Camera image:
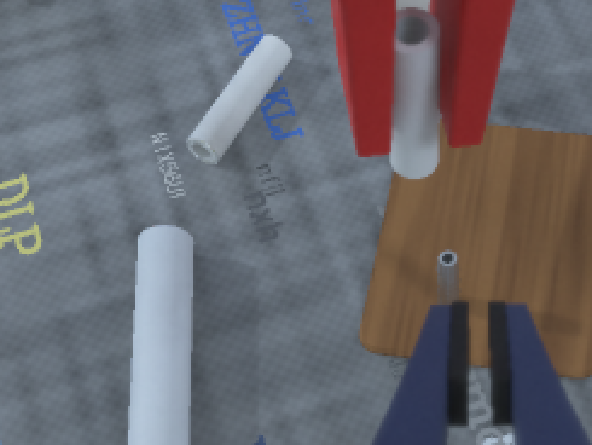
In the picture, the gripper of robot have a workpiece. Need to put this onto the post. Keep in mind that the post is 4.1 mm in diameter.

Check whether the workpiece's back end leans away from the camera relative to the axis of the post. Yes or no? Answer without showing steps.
No
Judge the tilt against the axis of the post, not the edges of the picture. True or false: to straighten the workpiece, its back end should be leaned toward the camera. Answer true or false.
false
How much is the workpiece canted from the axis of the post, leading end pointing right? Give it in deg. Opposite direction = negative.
-1
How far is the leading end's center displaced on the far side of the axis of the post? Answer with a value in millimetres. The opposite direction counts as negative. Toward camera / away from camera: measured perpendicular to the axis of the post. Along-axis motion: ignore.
-3.5
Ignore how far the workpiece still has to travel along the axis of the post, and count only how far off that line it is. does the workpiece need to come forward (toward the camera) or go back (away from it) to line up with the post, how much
back, 3.5 mm
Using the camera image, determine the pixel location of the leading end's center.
(414, 159)
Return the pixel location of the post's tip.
(447, 258)
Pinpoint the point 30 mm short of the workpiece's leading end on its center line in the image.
(411, 31)
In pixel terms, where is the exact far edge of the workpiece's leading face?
(413, 138)
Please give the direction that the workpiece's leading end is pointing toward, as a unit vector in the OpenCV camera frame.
[-0.03, 0.41, 0.91]
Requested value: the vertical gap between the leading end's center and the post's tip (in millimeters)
32.7 mm
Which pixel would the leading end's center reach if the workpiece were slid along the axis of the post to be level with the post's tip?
(421, 276)
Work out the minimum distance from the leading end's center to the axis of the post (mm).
5.8 mm
